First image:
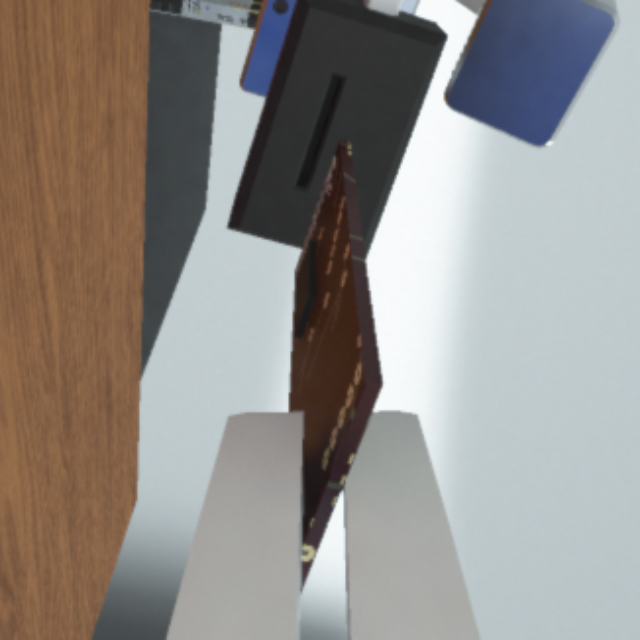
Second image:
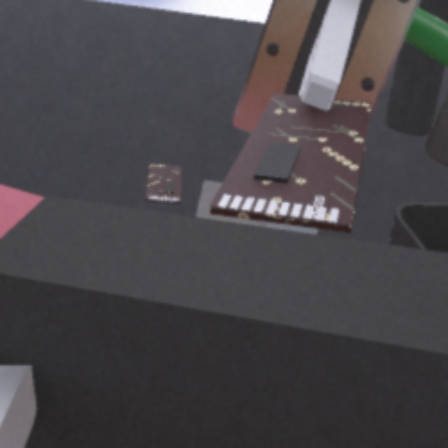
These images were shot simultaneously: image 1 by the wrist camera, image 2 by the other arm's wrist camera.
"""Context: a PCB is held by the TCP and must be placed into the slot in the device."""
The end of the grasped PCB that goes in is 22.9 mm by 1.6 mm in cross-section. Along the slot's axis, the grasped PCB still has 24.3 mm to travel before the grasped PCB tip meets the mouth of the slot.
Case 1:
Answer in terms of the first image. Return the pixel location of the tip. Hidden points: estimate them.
[321, 207]
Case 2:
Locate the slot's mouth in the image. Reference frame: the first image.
[319, 133]
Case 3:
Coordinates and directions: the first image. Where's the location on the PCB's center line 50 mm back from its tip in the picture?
[328, 490]
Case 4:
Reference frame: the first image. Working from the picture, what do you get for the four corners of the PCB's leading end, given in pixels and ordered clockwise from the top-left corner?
[339, 139], [349, 142], [304, 271], [295, 269]
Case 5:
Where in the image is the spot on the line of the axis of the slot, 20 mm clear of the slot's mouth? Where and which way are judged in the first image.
[320, 177]
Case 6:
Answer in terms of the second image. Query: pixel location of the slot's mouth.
[258, 342]
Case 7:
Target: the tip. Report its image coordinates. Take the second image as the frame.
[278, 220]
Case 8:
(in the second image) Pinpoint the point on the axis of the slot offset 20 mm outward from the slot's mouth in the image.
[290, 244]
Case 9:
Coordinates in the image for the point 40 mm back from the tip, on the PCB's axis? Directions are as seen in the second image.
[315, 118]
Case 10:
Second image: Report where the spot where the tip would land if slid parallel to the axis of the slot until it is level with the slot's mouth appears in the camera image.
[235, 330]
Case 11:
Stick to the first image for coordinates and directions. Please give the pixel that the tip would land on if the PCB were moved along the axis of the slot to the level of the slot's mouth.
[319, 148]
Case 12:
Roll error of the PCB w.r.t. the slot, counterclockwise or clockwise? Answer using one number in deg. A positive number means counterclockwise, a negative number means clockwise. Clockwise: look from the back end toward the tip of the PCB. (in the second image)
0
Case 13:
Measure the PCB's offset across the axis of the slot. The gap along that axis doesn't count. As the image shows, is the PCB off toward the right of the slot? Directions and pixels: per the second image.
No
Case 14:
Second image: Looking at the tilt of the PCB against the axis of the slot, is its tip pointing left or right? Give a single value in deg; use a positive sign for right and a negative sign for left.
0
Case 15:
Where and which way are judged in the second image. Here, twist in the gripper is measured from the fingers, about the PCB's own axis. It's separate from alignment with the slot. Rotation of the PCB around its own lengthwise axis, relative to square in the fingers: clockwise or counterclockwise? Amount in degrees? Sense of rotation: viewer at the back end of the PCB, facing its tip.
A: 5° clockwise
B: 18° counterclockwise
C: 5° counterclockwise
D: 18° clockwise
D
